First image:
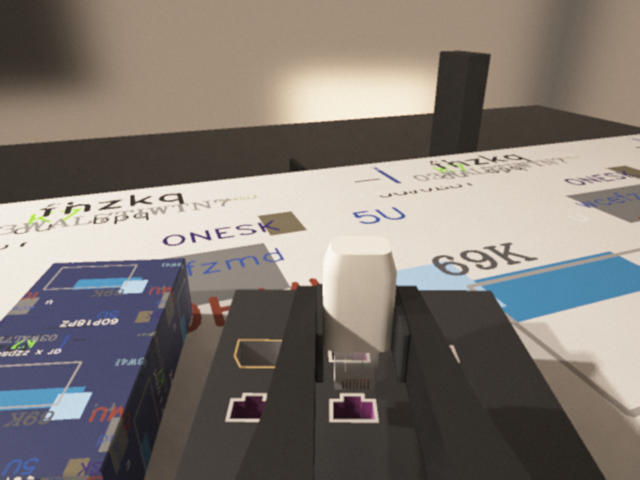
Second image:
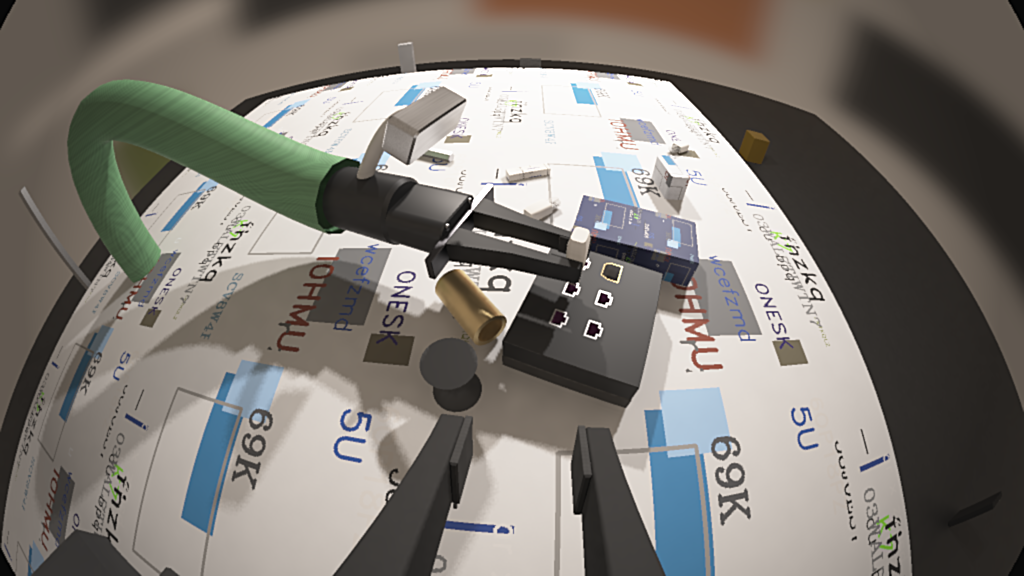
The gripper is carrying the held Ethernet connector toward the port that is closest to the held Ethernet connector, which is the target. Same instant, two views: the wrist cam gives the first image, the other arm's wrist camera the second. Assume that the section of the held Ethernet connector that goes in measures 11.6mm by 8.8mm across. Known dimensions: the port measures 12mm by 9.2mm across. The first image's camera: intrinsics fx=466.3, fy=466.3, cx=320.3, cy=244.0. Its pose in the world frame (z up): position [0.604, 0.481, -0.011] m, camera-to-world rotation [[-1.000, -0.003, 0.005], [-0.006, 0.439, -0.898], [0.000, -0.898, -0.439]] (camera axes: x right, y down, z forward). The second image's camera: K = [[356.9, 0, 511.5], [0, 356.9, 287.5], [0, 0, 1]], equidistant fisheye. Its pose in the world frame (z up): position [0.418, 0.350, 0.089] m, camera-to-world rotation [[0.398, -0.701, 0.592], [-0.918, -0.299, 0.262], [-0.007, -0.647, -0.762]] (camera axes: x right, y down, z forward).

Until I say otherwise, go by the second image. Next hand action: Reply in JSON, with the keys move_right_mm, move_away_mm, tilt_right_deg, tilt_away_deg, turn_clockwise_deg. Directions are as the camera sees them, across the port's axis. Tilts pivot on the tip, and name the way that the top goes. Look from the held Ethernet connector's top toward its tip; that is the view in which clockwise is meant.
{"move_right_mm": -0.1, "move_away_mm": 0.1, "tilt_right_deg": 0, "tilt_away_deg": 0, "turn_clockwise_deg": 0}
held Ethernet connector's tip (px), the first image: (354, 381)
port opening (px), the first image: (353, 410)
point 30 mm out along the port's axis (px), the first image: (356, 326)
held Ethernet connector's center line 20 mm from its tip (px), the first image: (357, 323)
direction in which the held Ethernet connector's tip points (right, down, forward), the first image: [0.00, 0.90, 0.44]
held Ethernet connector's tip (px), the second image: (572, 278)
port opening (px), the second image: (570, 288)
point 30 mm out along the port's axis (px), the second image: (575, 260)
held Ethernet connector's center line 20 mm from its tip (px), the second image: (575, 259)
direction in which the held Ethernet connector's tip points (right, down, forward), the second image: [0.01, 0.65, 0.76]
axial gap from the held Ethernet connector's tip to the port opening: 10.9 mm
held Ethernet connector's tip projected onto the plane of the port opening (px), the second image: (570, 288)
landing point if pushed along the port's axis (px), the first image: (353, 410)
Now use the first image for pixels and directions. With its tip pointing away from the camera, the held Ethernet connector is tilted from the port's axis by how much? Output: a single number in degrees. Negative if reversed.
0
